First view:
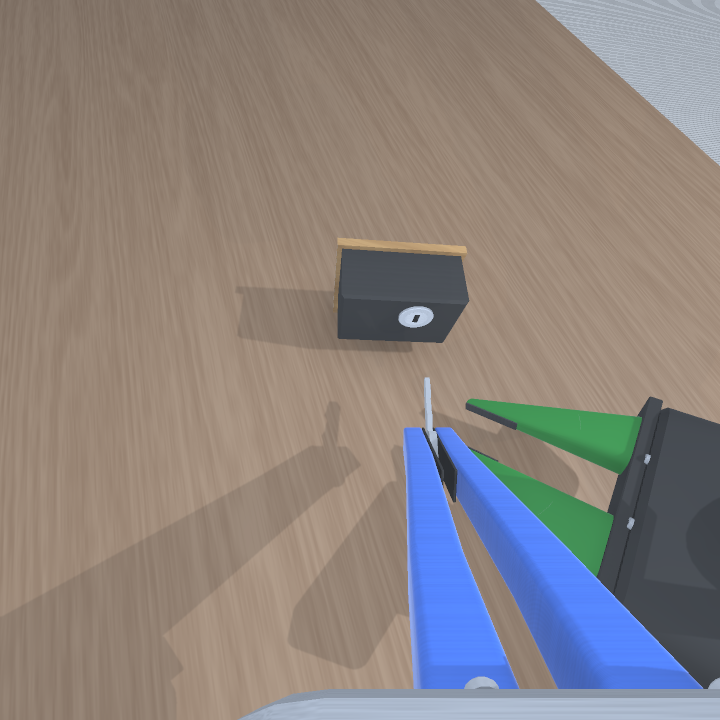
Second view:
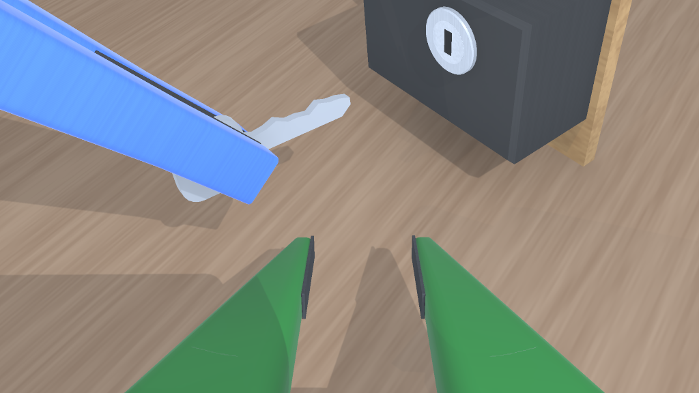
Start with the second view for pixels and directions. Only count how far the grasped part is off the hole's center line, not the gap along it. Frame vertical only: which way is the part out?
Toward the bottom

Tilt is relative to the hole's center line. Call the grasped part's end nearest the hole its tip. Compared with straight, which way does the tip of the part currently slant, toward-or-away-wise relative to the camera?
Toward the camera

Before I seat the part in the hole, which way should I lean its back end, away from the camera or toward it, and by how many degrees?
Toward the camera, by 2 degrees.

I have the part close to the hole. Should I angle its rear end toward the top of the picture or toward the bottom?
Bottom

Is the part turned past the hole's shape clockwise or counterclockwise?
counterclockwise

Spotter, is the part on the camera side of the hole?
Yes

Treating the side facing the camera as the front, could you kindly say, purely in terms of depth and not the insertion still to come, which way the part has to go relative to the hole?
Toward the back
